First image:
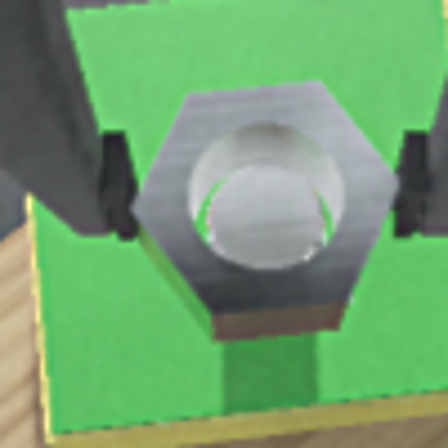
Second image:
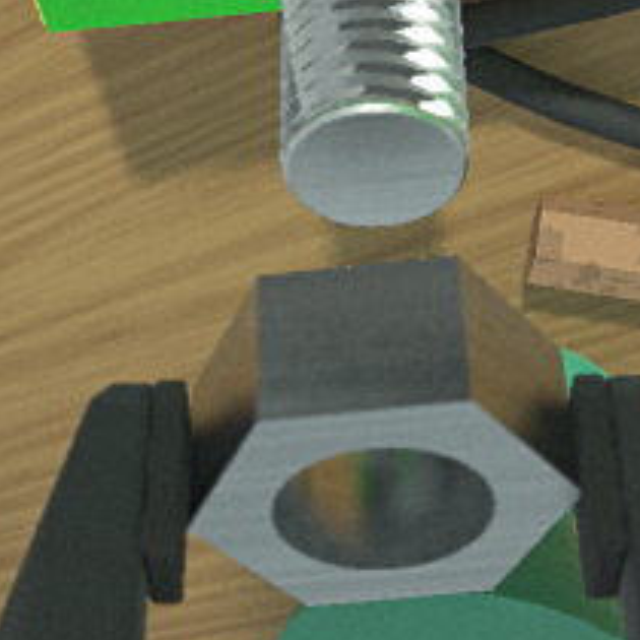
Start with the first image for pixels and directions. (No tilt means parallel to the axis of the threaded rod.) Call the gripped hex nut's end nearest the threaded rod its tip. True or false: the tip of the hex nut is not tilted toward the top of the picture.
True
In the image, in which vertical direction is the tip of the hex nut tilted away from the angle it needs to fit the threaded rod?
Down
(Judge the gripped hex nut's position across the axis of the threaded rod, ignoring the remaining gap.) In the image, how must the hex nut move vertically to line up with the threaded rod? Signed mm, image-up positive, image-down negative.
+6 mm
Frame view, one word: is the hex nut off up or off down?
down
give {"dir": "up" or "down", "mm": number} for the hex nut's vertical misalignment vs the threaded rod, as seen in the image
{"dir": "down", "mm": 6}
